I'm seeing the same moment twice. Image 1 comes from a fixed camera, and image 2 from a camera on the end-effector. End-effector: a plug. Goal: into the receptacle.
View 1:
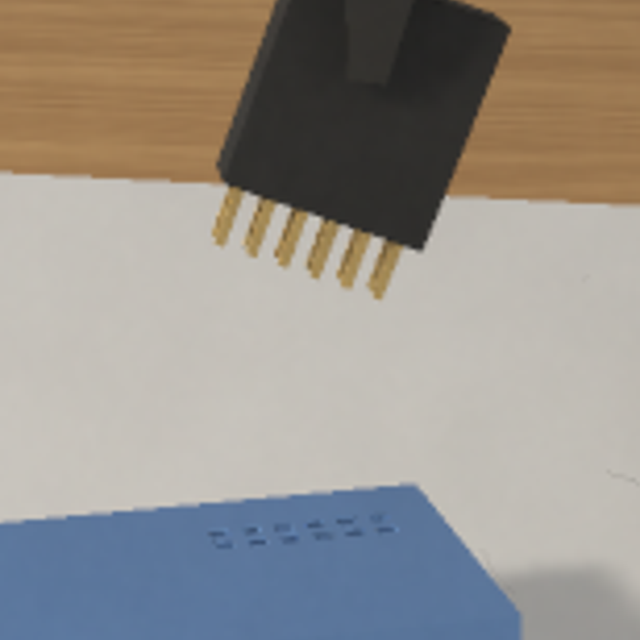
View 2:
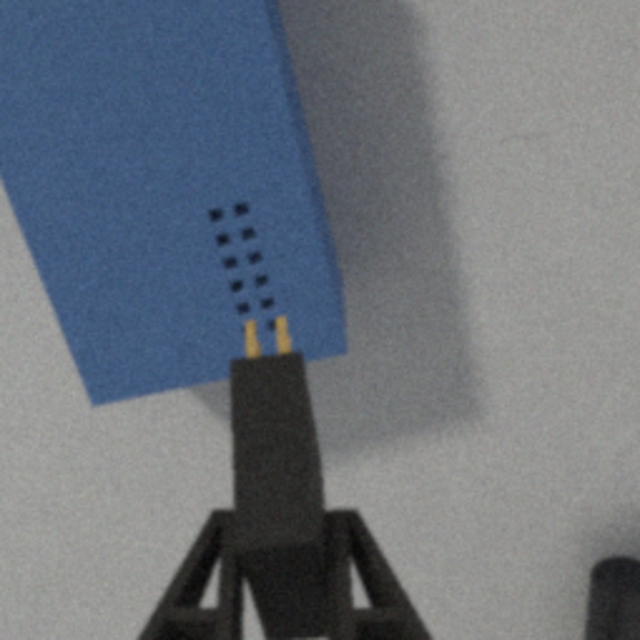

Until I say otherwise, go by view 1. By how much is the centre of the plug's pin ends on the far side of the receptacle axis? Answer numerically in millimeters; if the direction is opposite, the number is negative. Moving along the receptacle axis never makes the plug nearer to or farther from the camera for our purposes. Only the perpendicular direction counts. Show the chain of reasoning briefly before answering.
View 1: tip at (296, 267), receptacle at (303, 530)
View 2: tip at (276, 370), receptacle at (246, 273)
Let g be the gap along the axis, d the offset away from view 1's camera, and s the offset to the right in view 1
s ≈ -0.3 mm
In view 1 it looks 27.4 mm out along the axis: 0.93 g + 0.36 d = 27.4
In view 2 it looks 4.5 mm across the axis (right is positive): 0.99 d + 0.12 s = 4.5
Solving: g = 27.7 mm, d = 4.6 mm
So: 4.6

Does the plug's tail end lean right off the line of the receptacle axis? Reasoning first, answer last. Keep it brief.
Tip at (296, 267)
10 mm back along its center line: (330, 177)
If it were straight, that would be at (294, 172)
The difference has a component of 35.8 px right
At about 9.76 px/mm, that's 35.8 / 9.76 = 3.7 mm
Its tail end leans asin(3.7 / 10) = 22° that way, so its tip points left
So: Yes

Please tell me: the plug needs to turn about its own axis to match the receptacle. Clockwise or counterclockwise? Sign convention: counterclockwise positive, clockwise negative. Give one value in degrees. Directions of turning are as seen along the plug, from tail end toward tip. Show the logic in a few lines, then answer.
Across its tip, its midline runs from (212, 239) to (378, 295)
Matched to the receptacle, that would run from (214, 241) to (376, 292)
So it's rolled about 6° clockwise
So: 6

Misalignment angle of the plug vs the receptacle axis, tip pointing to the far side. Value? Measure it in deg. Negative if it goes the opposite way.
-3

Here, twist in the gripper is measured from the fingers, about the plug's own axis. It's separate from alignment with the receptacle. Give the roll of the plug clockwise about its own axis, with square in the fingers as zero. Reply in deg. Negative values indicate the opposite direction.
-7
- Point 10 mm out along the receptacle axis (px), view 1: (302, 441)
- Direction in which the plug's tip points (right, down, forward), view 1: [-0.34, 0.89, 0.31]
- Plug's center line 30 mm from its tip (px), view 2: (289, 592)
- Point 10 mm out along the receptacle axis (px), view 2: (243, 306)
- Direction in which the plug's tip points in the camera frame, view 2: [-0.05, -0.87, 0.49]
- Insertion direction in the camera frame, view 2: [0.01, -0.63, 0.78]
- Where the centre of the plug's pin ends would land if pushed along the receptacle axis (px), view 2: (279, 270)
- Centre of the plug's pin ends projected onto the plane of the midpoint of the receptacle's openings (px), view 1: (300, 515)

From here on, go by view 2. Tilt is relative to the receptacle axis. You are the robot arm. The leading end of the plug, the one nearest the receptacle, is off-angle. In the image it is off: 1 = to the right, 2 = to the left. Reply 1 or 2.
2
